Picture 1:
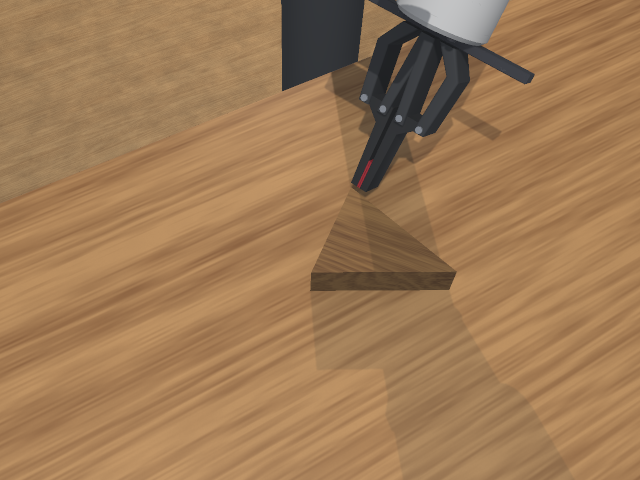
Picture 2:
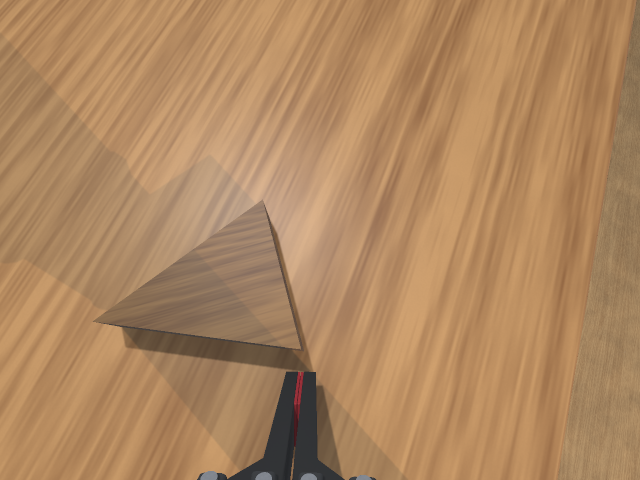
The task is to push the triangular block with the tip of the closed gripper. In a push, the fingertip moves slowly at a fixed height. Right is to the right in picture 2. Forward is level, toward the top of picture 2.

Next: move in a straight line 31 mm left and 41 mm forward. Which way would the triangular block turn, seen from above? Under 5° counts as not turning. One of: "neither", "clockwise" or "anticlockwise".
anticlockwise

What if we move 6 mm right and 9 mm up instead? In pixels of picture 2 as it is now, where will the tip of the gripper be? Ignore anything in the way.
(315, 392)

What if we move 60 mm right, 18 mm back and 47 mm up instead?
(498, 469)
